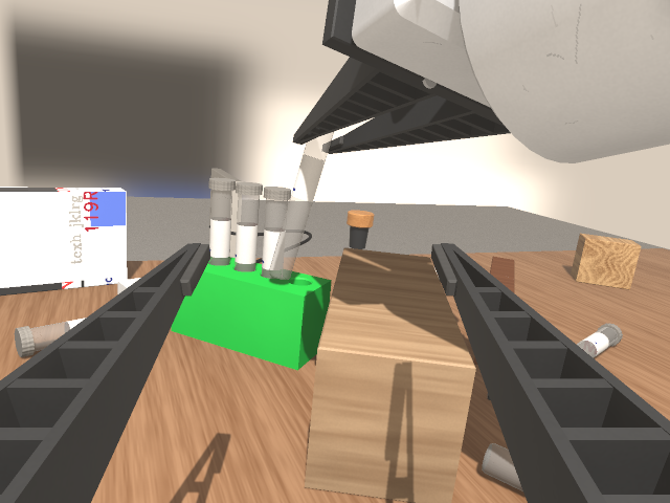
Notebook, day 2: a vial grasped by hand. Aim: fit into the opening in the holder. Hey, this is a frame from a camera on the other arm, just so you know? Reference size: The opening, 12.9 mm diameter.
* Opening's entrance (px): (300, 281)

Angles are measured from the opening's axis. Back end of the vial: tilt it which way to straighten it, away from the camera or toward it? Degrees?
Toward the camera, 3°

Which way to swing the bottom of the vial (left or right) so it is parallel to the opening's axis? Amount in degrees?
Right, 12°

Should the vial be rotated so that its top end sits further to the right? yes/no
no
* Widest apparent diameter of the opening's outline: 23 px
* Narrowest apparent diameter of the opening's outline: 7 px
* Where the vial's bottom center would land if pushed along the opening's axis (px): (278, 283)
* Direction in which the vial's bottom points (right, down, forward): [-0.30, 0.94, 0.18]
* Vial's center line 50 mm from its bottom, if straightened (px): (285, 185)

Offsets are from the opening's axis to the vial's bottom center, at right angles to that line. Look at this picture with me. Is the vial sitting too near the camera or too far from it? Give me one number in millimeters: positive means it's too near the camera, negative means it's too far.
+6.1 mm
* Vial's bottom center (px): (278, 276)
